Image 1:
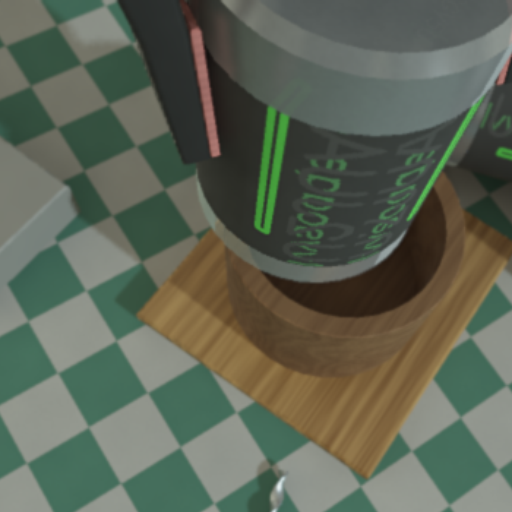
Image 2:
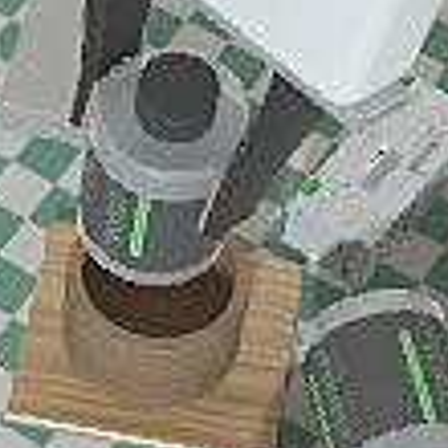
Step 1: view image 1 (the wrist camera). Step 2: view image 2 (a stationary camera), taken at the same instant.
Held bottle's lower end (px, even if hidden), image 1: (306, 186)
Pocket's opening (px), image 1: (346, 221)
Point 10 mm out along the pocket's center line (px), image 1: (353, 199)
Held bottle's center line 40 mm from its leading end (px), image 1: (341, 46)
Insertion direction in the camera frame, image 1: [-0.10, 0.30, 0.95]
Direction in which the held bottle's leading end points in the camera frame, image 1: [-0.15, 0.31, 0.94]
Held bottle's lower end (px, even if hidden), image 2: (151, 223)
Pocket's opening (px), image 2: (159, 272)
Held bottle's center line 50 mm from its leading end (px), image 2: (169, 132)
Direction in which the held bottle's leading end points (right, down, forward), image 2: [-0.06, 0.53, 0.85]
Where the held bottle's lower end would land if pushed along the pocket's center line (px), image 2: (148, 244)
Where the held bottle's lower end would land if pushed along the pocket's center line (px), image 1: (302, 214)
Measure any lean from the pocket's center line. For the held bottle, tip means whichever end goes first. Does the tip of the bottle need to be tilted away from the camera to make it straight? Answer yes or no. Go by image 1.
yes
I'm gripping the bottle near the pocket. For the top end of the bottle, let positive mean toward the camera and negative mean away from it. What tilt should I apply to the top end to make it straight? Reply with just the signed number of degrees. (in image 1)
1.5
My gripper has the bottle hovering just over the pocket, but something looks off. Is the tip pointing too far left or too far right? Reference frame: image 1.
Too far left.
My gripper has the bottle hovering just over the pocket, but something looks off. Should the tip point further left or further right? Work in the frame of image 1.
Further right.
